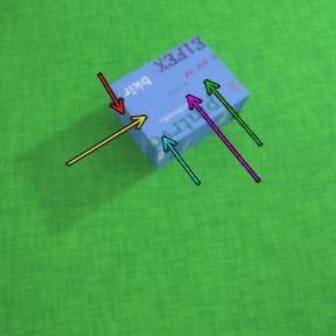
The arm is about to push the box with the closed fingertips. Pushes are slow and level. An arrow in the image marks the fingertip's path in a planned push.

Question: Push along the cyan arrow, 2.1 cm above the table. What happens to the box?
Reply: It slides, and turns clockwise by about 15° (seen from above).
